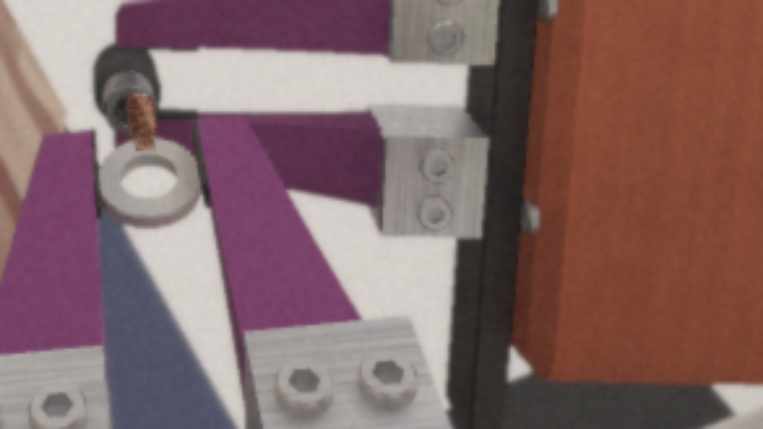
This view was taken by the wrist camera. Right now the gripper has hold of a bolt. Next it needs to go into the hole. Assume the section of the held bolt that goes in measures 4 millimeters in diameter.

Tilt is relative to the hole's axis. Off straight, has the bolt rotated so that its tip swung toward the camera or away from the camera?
Toward the camera
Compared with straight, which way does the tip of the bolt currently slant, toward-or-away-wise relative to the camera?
Toward the camera
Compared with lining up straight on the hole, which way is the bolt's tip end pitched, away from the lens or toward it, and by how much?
Toward the lens, 27°
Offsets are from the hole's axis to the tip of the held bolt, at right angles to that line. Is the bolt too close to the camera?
Yes.
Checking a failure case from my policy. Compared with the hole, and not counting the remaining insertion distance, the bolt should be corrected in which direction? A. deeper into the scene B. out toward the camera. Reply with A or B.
A
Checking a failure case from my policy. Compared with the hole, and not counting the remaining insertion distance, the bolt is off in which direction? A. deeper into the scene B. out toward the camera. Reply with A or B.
B
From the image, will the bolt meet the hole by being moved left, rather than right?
Yes
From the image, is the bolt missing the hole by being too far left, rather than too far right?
No
